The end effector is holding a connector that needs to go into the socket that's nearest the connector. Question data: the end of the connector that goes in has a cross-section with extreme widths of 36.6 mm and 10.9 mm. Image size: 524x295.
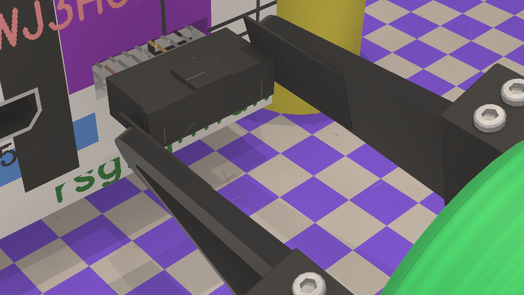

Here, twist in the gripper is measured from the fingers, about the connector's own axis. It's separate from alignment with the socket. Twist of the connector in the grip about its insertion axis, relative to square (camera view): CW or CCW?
CW

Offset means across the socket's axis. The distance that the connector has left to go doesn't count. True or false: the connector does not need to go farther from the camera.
False

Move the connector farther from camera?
Yes

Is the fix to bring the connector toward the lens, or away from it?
Away from the lens, 6.0 mm.
